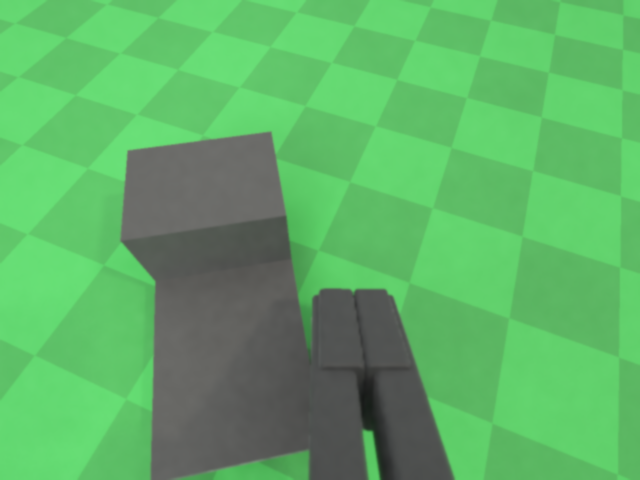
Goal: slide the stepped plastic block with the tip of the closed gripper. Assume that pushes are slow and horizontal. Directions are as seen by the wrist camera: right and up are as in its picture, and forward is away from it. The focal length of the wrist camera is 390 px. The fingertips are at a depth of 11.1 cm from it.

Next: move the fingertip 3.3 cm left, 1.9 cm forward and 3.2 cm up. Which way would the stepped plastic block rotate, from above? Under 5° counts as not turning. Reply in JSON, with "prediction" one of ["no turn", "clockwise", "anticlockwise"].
{"prediction": "anticlockwise"}

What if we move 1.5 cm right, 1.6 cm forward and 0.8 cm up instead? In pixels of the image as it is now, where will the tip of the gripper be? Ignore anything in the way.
(394, 283)
